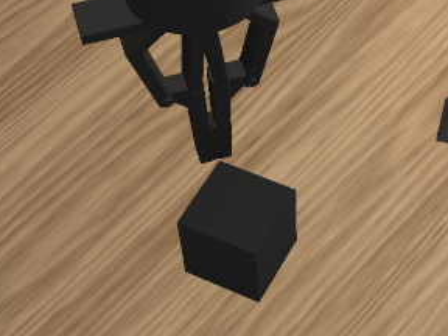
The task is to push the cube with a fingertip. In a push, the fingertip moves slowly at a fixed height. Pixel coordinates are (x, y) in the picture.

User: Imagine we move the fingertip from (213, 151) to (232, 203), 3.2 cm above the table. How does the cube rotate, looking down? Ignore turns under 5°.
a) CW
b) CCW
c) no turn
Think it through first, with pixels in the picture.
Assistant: In the picture, it goes mostly down.
The center of mass is at (239, 231). Projected to the push's height, it's at (238, 221).
The push's line passes through the center of mass.
Pushing down, through the center of mass, slides it with almost no turn.
Answer: c
